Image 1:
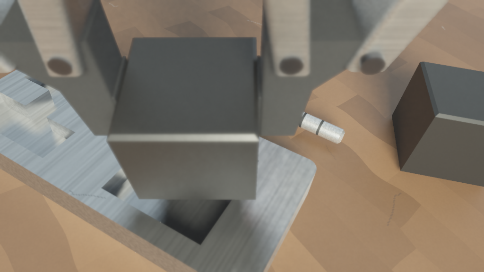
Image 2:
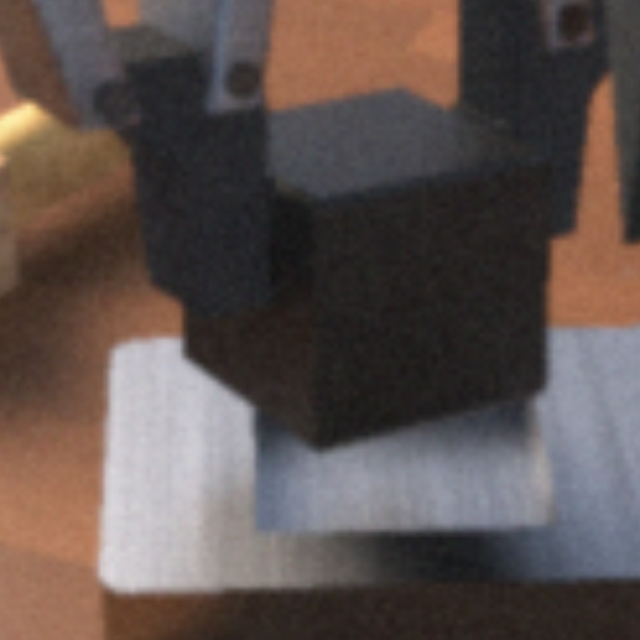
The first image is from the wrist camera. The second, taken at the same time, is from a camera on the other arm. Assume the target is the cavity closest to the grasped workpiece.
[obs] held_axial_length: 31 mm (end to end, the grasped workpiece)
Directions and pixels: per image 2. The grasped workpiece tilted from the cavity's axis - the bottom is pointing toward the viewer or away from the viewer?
toward

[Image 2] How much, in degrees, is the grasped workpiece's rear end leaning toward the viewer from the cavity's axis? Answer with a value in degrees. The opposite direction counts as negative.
-10.5

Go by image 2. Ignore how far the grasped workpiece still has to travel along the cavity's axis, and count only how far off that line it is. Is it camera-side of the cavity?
Yes.

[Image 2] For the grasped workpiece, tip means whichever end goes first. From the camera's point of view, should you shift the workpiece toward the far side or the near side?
The far side

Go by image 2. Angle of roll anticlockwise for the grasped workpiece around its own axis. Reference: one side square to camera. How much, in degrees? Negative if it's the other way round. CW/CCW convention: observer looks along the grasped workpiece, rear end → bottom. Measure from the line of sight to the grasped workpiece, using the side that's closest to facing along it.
31.7

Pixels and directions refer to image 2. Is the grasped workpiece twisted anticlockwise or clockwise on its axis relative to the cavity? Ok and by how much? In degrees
28.8 deg anticlockwise

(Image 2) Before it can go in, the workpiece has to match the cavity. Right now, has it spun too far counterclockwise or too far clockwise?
counterclockwise
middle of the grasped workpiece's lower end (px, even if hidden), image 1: (201, 151)
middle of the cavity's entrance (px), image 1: (184, 173)
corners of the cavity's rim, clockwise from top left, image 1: (101, 188), (171, 119), (259, 160), (200, 245)
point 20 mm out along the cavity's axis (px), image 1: (182, 130)
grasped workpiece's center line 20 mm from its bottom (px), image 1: (193, 110)
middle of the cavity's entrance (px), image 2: (398, 441)
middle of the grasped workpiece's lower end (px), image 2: (361, 381)
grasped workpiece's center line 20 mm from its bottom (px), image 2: (361, 225)
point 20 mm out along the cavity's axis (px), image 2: (399, 304)
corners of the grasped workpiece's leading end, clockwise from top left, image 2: (193, 365), (399, 316), (535, 397), (319, 455)
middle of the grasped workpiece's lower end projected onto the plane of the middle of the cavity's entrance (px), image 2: (361, 455)
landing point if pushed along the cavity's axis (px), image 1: (201, 174)

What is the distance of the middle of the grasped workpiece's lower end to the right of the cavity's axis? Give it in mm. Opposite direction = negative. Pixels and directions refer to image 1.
5.4

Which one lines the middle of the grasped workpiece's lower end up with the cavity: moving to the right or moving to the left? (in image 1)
left
